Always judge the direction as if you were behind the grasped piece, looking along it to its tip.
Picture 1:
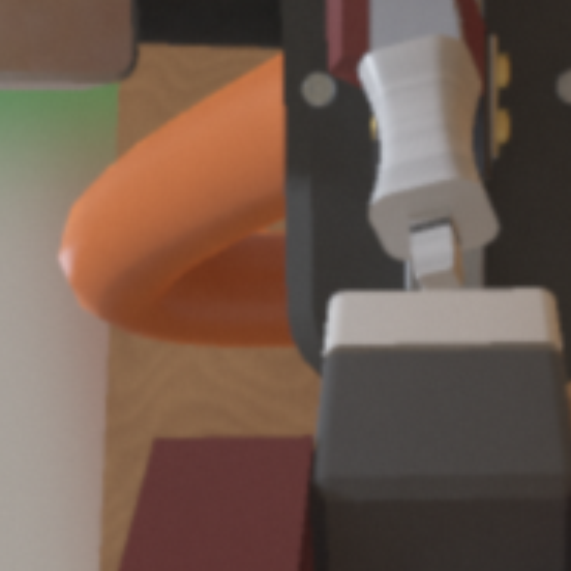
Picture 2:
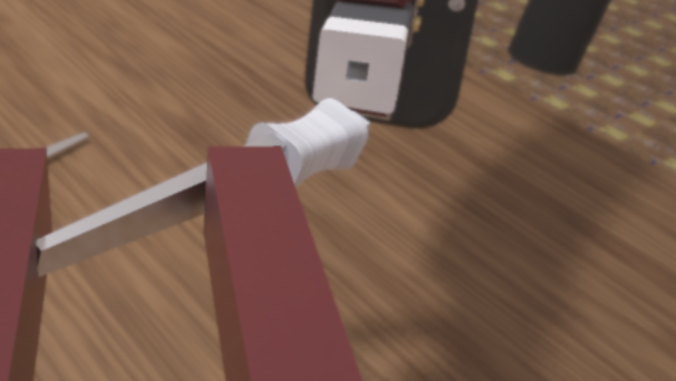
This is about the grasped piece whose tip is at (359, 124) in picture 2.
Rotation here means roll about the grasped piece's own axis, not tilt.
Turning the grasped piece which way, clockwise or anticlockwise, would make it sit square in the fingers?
Anticlockwise
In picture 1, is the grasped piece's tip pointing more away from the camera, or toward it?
Toward
